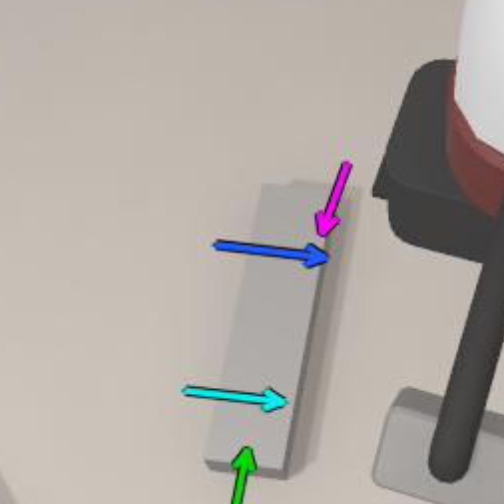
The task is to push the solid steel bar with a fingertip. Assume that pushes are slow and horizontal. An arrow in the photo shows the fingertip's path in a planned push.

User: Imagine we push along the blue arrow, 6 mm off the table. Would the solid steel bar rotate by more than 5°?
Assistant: Yes.

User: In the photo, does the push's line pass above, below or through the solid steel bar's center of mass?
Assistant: Above it

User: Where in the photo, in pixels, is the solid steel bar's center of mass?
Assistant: (274, 326)

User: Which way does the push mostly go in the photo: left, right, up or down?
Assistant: right

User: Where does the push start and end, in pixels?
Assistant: From (217, 244) to (324, 257)
